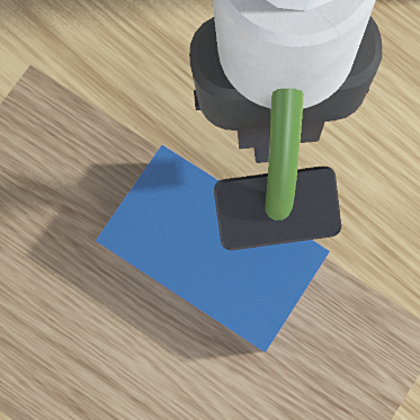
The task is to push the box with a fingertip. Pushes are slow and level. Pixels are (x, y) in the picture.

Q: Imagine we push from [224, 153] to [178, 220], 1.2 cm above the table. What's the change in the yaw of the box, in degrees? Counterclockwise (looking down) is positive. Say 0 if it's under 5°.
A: 31

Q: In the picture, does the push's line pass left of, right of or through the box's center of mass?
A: Left of it

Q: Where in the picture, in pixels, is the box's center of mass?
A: [214, 250]

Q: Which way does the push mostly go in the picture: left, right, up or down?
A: down
